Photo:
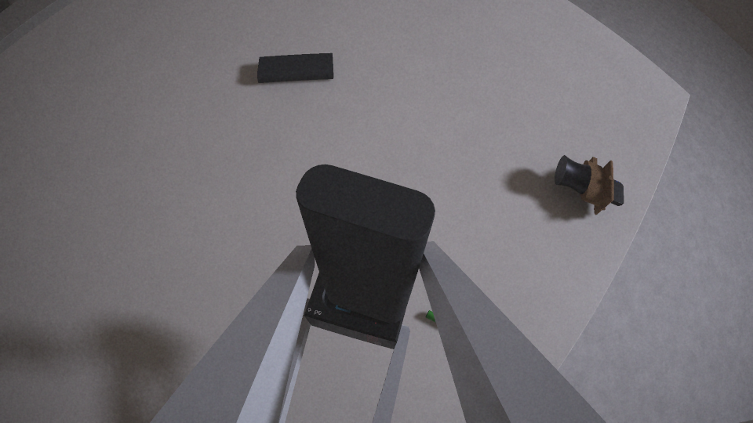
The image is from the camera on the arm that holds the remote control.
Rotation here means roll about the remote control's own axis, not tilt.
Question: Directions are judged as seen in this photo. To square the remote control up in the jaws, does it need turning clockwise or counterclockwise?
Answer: Counterclockwise

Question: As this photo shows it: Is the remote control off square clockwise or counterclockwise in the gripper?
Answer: Clockwise
